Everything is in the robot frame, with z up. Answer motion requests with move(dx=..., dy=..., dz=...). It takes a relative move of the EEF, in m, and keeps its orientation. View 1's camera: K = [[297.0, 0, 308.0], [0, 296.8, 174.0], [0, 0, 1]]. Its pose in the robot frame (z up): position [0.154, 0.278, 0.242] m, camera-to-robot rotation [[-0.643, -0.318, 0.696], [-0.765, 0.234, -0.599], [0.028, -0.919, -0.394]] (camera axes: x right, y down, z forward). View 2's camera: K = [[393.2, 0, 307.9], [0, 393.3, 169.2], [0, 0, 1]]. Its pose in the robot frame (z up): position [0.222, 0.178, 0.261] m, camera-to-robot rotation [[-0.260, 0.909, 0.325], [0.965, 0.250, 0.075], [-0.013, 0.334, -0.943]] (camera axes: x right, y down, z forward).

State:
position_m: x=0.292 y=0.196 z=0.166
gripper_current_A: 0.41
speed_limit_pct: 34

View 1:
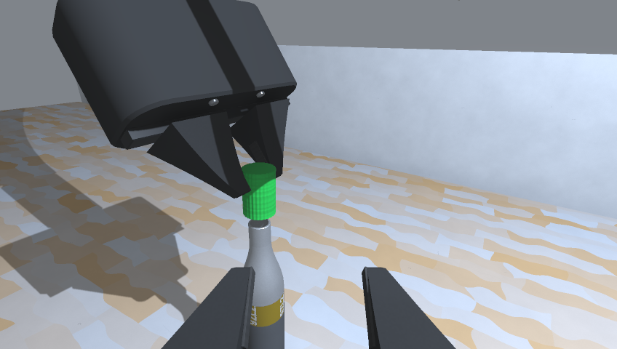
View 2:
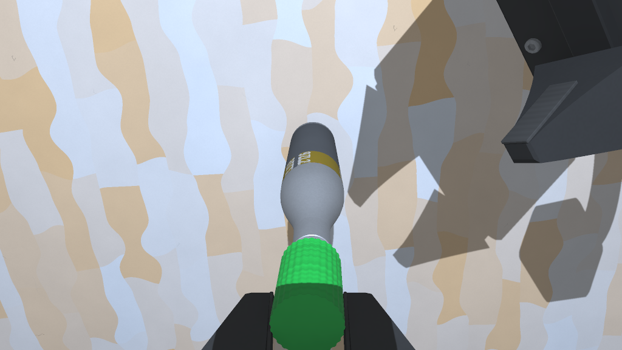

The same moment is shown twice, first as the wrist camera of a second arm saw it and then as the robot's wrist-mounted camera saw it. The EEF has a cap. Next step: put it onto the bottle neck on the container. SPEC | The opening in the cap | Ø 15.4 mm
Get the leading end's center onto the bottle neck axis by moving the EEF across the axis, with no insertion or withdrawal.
move(dx=0.000, dy=0.000, dz=0.000)
